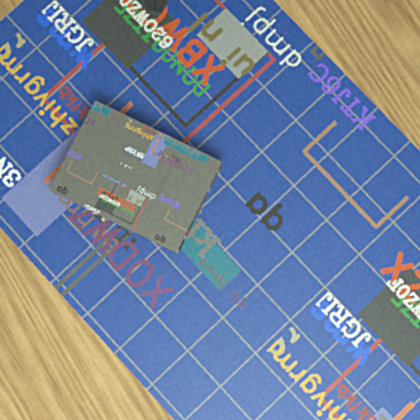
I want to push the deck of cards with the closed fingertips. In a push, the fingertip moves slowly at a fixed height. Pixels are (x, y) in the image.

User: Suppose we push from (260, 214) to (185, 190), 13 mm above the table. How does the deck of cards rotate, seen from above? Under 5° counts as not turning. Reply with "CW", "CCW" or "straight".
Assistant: straight
